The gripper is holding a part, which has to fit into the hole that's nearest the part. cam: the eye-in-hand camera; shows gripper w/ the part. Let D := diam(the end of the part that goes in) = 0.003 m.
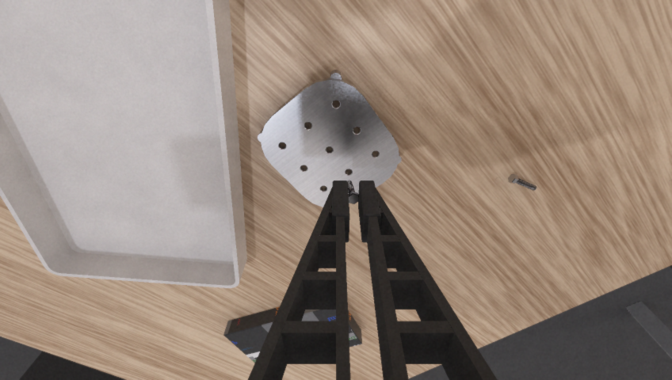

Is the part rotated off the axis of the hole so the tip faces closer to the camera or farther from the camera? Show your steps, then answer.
If it were straight, the part would be seen about 32° from end-on
It's seen about 25° from end-on
Its back end leans 32 - 25 = 7° closer to the camera, so its tip points farther from the camera
Answer: Farther

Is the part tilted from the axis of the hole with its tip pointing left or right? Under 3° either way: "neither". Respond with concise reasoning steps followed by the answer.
Tip at (349, 183)
10 mm back along its center line: (351, 192)
If it were straight, that would be at (349, 195)
The difference has a component of 2.0 px right
At about 2.31 px/mm, that's 2.0 / 2.31 = 0.9 mm
Its back end leans asin(0.9 / 10) = 5° that way, so its tip points left
Answer: Left

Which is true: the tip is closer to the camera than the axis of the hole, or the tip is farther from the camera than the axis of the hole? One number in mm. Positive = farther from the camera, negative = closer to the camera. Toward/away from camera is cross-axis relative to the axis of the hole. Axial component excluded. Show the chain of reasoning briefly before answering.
Tip at (349, 183), hole at (348, 172)
Gap along the axis ≈ 14.7 mm
Pushed straight in, it lands at (348, 167)
Its miss has a component of 4.9 px closer to the camera
Scale that way ≈ 1.72 px/mm
Offset = 4.9 / 1.72 = 2.8 mm
Answer: -2.8

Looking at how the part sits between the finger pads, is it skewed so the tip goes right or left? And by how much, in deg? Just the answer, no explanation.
Left, 4°

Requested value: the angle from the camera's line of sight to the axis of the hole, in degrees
30°

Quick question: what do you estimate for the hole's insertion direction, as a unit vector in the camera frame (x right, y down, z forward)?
[0.00, -0.55, 0.83]

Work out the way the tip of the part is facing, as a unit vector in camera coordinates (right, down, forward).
[-0.08, -0.43, 0.90]
